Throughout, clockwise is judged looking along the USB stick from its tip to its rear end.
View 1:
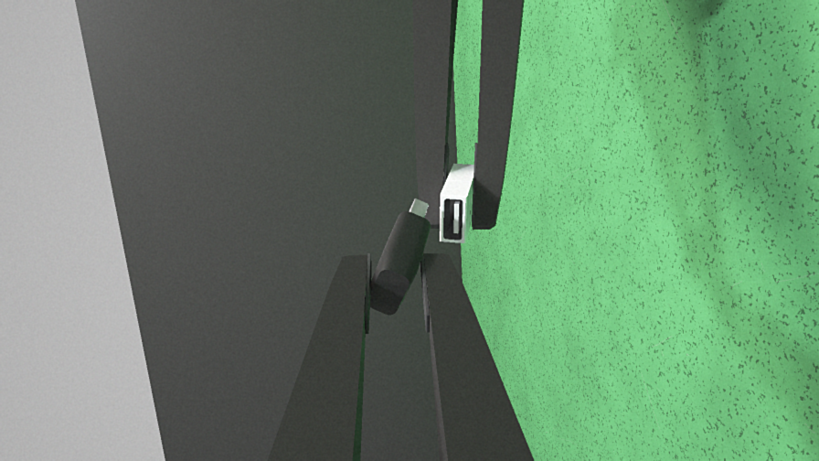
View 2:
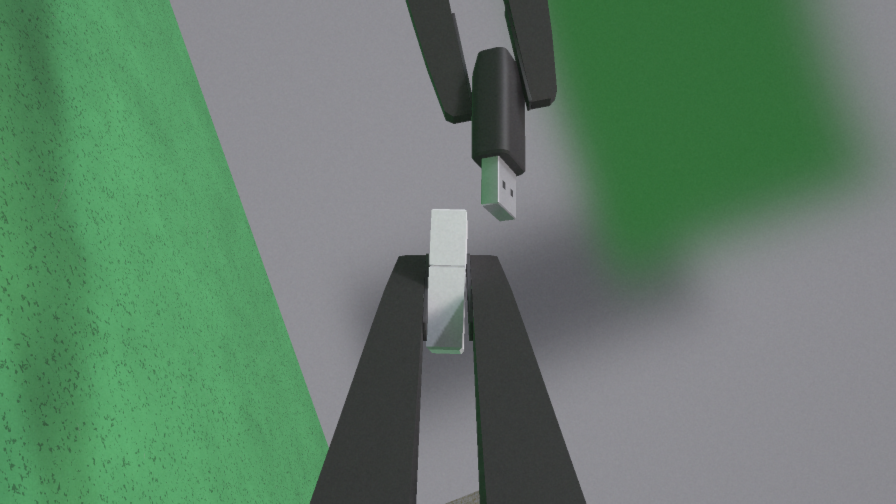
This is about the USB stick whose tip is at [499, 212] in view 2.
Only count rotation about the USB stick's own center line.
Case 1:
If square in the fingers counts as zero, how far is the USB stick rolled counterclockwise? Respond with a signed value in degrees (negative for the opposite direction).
22
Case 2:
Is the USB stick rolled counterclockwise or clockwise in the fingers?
counterclockwise
